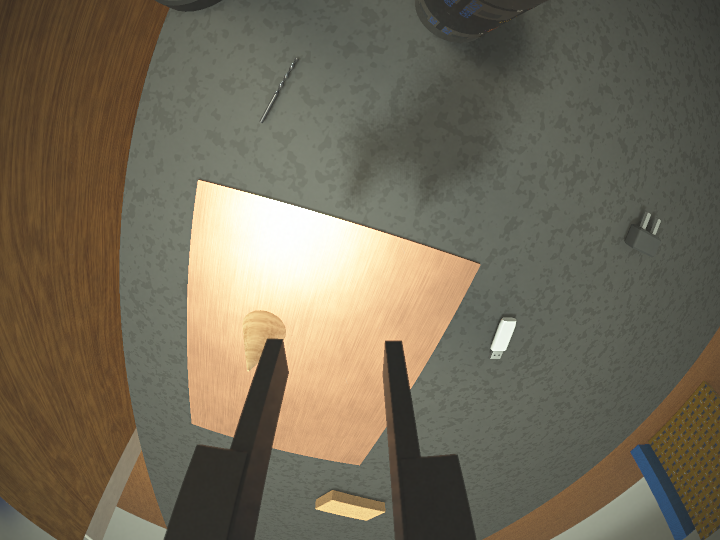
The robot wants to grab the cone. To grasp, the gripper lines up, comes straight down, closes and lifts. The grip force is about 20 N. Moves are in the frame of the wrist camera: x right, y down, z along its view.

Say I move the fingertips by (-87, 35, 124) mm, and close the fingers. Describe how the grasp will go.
It's held firmly, and lifts cleanly.

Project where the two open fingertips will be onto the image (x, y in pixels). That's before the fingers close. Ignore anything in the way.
(223, 352) and (269, 355)

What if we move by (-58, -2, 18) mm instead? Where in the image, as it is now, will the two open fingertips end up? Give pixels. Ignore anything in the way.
(191, 337) and (265, 342)

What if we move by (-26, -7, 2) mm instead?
(234, 336) and (325, 340)

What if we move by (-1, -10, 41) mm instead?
(300, 318) and (376, 319)

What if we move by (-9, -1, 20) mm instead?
(278, 343) and (363, 345)
